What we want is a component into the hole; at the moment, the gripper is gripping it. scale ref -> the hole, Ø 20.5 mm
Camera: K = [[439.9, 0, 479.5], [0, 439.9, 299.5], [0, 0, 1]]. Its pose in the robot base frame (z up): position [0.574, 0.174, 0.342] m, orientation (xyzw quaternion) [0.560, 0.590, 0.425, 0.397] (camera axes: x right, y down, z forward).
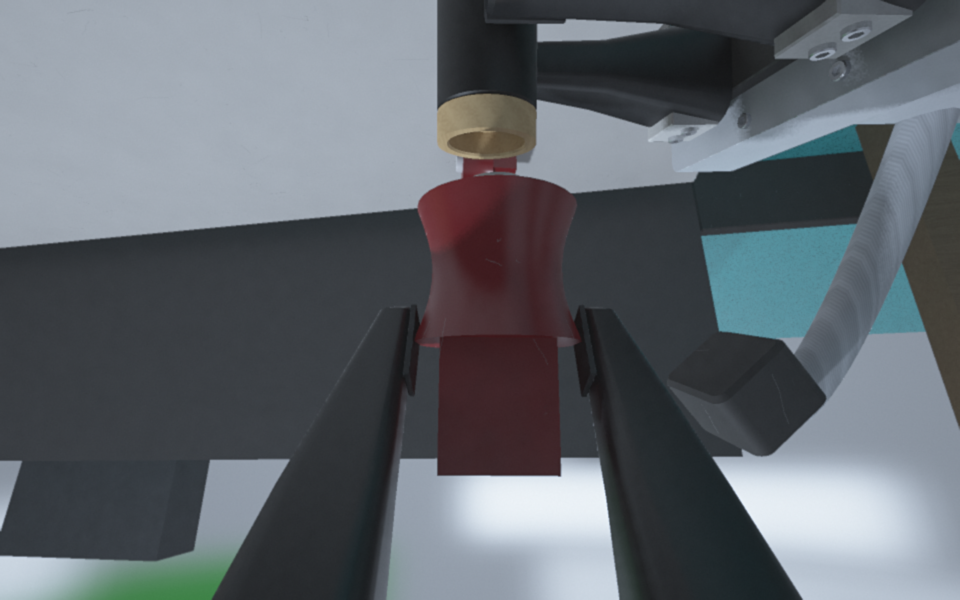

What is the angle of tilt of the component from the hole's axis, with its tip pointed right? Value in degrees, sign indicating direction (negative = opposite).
0
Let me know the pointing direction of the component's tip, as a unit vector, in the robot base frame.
[-0.14, 0.00, -0.99]
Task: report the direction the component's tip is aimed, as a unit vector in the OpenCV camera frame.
[0.00, -0.98, 0.19]
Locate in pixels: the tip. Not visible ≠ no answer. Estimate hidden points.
(496, 187)
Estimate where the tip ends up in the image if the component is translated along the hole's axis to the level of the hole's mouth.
(496, 145)
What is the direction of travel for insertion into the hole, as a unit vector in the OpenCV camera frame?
[0.00, -1.00, -0.04]
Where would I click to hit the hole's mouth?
(486, 144)
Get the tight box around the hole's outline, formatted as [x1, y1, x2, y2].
[448, 131, 524, 155]
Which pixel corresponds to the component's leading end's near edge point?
(496, 171)
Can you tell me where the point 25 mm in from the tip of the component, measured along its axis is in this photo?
(496, 276)
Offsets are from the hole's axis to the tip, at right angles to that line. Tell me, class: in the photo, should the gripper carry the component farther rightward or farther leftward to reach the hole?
It should carry it farther leftward.
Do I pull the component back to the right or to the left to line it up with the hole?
left
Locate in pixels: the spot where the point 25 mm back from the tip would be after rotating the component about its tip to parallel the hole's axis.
(496, 279)
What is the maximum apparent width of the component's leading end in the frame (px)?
67
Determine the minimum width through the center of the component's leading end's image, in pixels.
29
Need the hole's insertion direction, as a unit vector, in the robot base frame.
[-0.36, -0.01, -0.93]
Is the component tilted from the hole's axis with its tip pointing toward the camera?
No
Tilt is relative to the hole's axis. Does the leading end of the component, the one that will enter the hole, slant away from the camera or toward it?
away
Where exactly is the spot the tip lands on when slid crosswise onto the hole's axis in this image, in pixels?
(486, 187)
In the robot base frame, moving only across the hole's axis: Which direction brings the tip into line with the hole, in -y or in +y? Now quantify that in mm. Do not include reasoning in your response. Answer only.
2.7 mm -y
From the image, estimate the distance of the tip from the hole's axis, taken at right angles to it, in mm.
2.7
